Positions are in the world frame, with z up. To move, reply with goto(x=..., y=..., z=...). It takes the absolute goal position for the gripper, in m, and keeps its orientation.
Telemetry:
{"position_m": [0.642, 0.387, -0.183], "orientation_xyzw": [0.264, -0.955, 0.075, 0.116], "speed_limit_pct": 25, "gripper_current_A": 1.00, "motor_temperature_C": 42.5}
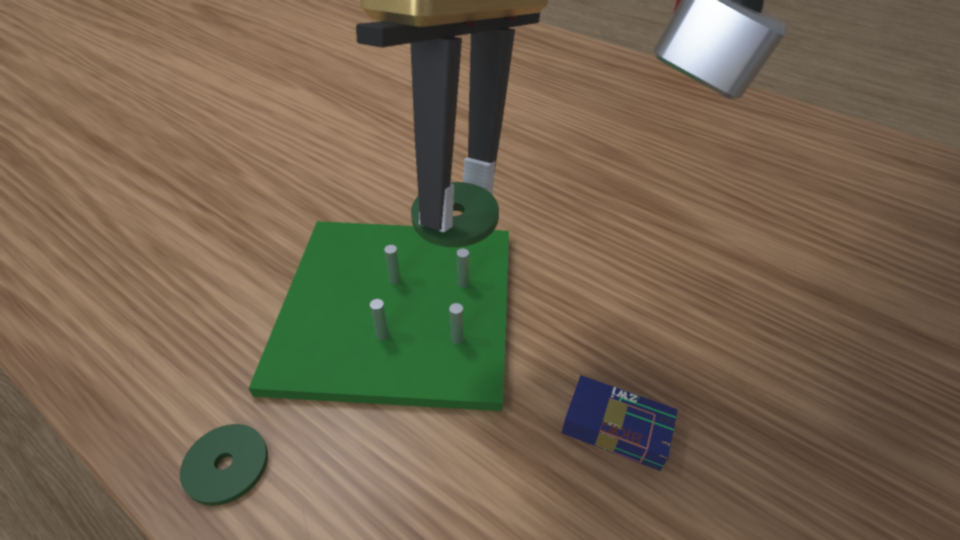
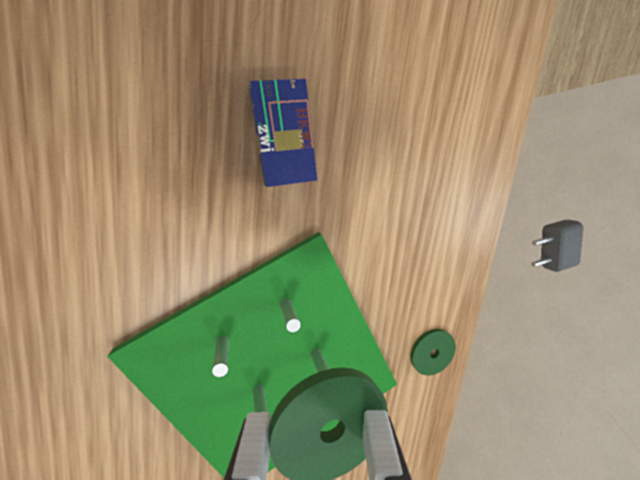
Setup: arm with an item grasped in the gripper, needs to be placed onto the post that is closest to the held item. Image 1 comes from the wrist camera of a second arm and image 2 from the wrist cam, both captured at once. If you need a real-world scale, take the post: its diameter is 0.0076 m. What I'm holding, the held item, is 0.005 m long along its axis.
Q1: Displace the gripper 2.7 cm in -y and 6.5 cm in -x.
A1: goto(x=0.577, y=0.360, z=-0.183)
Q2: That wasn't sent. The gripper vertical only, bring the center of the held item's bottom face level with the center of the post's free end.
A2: goto(x=0.642, y=0.387, z=-0.250)
